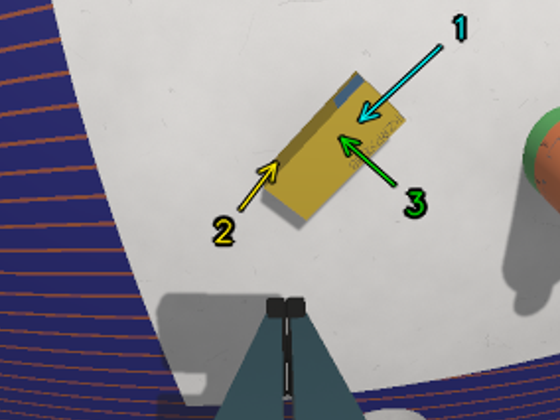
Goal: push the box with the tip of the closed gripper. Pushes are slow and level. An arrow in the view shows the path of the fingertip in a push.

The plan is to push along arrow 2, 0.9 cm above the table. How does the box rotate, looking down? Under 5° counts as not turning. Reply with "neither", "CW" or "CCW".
CW
